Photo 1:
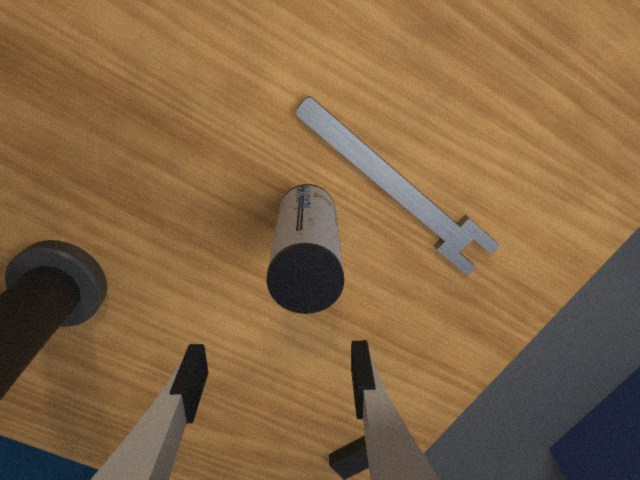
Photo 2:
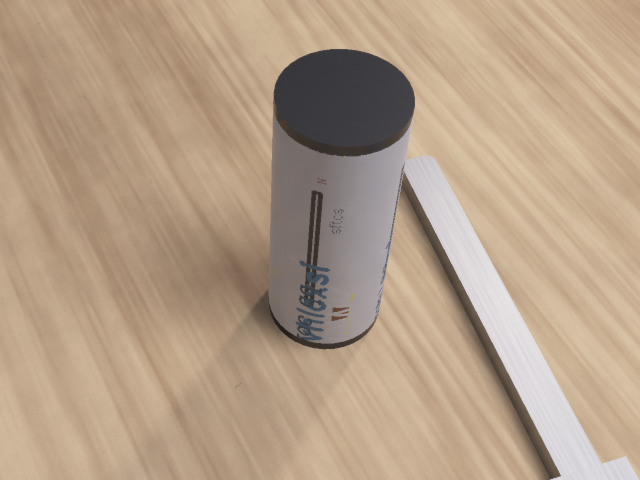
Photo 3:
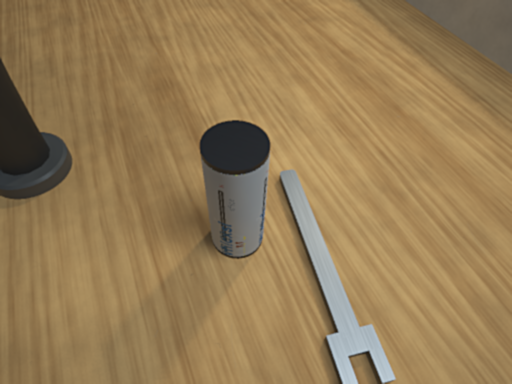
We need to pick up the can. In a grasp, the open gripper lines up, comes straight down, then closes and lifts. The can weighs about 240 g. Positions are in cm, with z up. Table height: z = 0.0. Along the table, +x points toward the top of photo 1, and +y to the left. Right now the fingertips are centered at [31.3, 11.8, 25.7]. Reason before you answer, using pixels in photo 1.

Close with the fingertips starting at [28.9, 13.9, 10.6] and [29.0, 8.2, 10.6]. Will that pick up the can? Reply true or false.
Open fingertips: [264, 247] and [343, 245]
Their height above the table: 10.6 cm
Way in: clear.
The fingers overlap it by 2.8 cm from their tips.
Width at the pads: 5.1 cm
Once gripped, the pads press on it about 15° from head-on.
Weight: about 240 g
Center of mass: [306, 240], 1.3 cm horizontally from the middle of where it's gripped
The pads can hold that.
Answer: true
